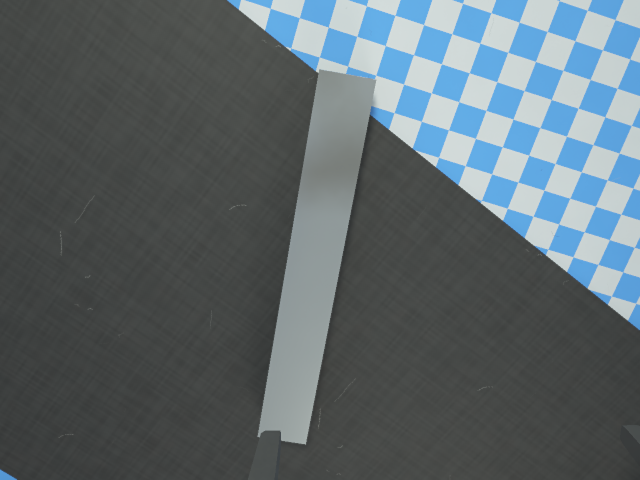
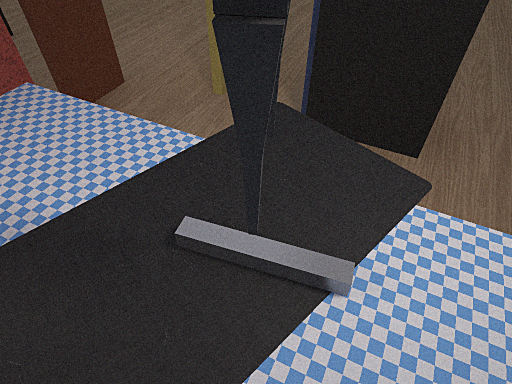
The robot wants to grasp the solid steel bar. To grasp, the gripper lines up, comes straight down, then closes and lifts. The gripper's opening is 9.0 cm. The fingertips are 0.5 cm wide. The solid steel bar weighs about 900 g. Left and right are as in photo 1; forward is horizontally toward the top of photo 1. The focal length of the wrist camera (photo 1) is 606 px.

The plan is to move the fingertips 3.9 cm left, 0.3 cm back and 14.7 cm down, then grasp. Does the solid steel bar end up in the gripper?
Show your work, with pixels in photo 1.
Open fingertips: [222, 268] and [401, 265]
Their height above the table: 1.4 cm
Way in: clear.
The fingers overlap it by 0.9 cm from their tips.
Width at the pads: 2.6 cm
Once gripped, the pads press on it about 10° from head-on.
Weight: about 900 g
Center of mass: [312, 266], 0.1 cm horizontally from the middle of where it's gripped
The pads can hold that.
Answer: Yes

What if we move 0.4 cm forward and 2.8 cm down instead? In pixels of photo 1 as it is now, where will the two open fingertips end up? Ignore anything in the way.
[286, 372] and [579, 368]

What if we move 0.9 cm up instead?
[278, 458] and [638, 453]

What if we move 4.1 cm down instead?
[288, 363] and [561, 359]

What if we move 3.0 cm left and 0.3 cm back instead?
[168, 445] and [506, 440]
